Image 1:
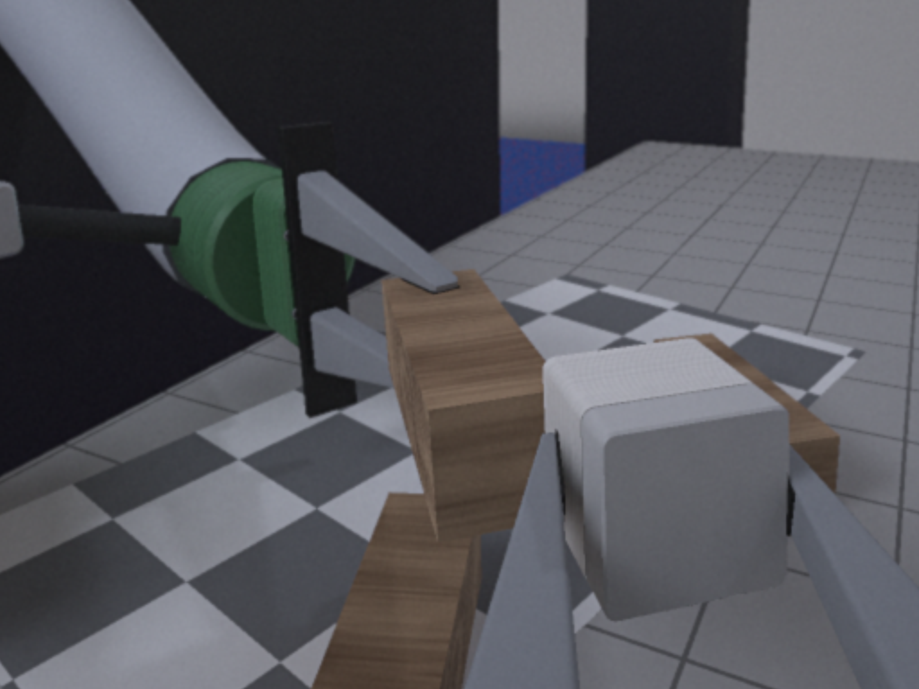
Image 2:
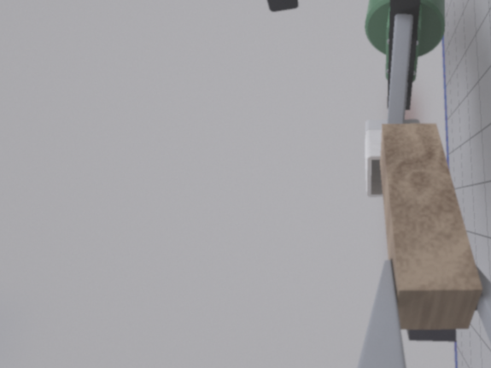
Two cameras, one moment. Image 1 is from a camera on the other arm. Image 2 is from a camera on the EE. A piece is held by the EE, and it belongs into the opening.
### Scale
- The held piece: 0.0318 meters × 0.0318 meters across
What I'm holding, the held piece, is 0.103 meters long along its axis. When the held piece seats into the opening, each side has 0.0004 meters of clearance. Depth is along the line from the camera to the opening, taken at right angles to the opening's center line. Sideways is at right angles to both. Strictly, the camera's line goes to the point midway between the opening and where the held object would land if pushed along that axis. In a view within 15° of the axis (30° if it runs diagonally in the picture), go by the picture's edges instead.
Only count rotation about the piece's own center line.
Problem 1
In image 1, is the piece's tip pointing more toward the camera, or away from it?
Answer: toward
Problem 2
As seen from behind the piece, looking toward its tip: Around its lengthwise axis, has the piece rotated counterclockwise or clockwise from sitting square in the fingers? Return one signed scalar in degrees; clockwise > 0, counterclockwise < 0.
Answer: 0
